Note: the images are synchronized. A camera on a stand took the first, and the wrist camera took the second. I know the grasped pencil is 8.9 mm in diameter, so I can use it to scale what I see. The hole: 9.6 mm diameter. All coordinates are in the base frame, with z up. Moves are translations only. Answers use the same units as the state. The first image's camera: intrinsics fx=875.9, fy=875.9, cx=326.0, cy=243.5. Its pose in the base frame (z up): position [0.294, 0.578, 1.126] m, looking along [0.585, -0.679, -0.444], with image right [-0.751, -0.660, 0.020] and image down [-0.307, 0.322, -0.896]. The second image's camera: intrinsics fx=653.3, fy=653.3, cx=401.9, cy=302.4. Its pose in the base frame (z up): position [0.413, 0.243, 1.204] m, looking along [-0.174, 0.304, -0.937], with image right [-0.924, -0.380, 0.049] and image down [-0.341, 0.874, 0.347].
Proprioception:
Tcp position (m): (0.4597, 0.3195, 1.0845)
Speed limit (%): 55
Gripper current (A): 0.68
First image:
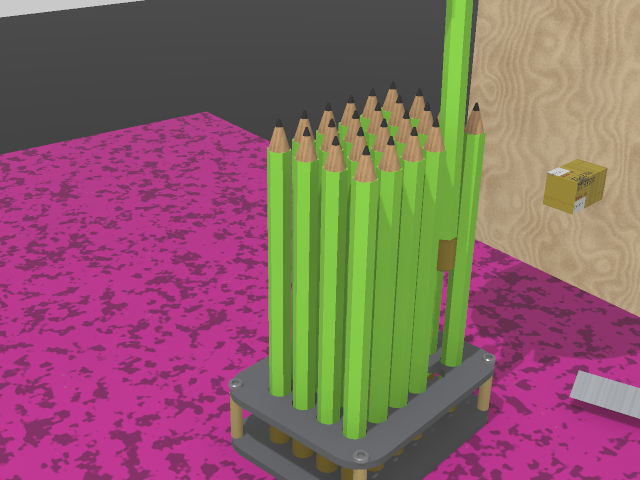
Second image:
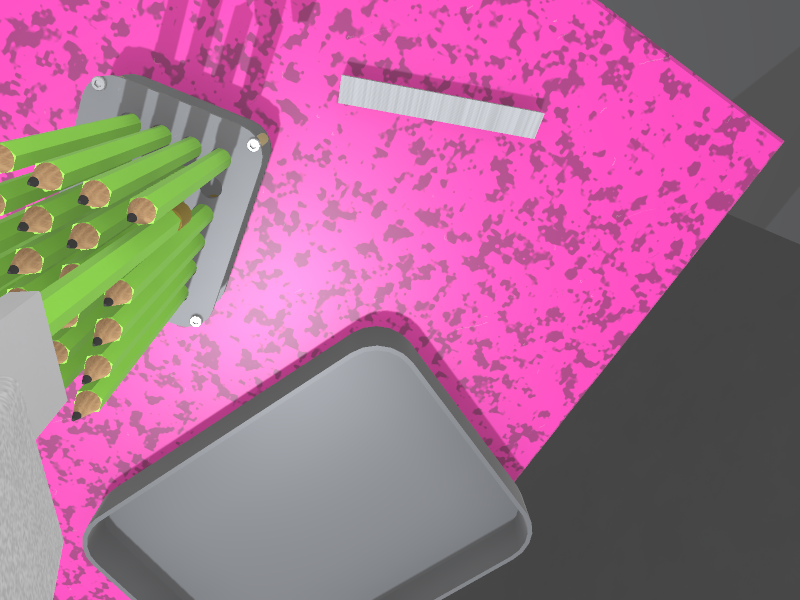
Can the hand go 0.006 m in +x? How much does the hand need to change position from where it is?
(0.0060, 0.0000, 0.0000)
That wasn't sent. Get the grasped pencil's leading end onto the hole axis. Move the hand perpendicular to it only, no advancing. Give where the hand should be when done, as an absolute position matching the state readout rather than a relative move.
(0.4598, 0.3194, 1.0845)
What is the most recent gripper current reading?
0.68 A
